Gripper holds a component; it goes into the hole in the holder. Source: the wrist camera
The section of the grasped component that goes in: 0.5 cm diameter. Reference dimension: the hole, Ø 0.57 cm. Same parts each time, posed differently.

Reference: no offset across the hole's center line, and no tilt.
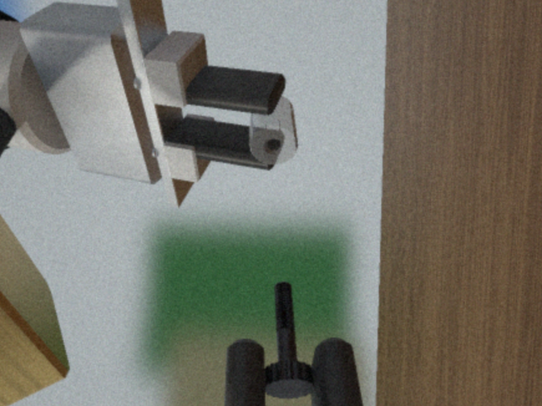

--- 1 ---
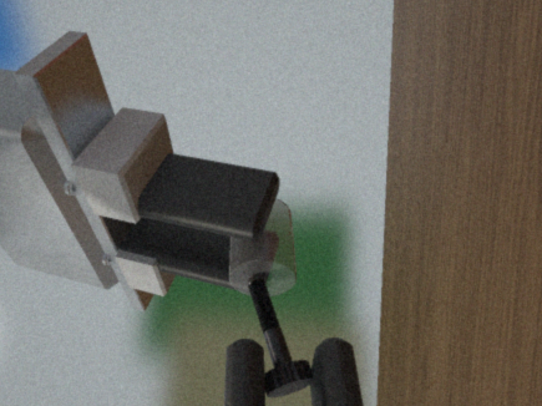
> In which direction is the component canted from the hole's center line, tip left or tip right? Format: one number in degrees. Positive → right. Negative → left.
-16
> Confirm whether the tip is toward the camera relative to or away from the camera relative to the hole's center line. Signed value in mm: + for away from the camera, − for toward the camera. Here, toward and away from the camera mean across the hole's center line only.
0.0
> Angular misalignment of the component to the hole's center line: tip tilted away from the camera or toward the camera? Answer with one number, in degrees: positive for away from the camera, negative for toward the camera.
-6

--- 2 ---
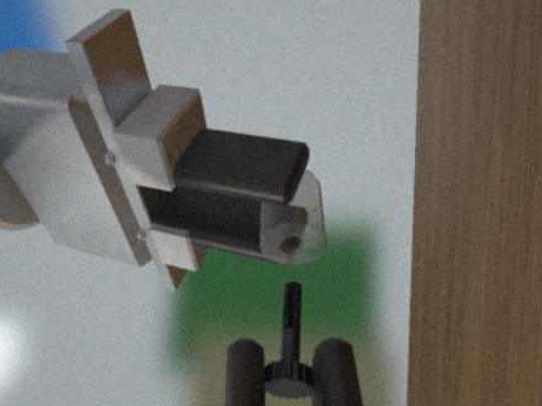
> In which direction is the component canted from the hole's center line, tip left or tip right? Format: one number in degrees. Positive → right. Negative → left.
4
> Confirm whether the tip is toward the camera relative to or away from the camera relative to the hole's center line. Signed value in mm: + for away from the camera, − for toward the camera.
7.2

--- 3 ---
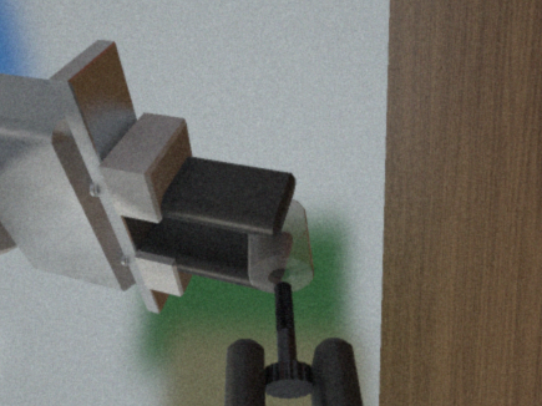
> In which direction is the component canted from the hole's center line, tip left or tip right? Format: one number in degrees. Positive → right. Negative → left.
1
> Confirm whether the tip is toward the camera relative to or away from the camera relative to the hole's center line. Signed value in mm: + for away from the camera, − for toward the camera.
0.1
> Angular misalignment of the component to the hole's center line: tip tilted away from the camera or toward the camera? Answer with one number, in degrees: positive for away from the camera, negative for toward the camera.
1

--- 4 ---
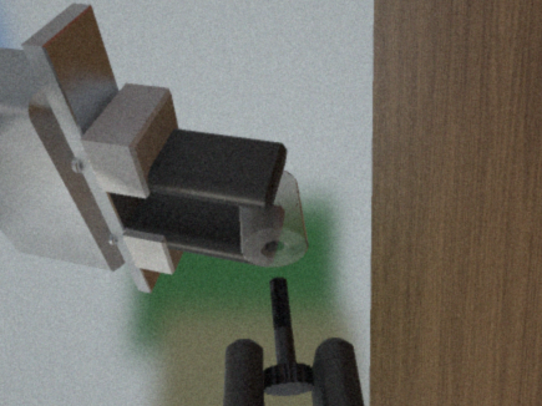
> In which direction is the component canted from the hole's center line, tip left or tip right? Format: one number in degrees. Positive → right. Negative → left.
0
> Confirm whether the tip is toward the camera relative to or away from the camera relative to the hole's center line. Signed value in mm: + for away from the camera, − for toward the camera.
4.7
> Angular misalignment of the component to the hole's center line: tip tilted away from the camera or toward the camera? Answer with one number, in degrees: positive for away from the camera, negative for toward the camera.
-3
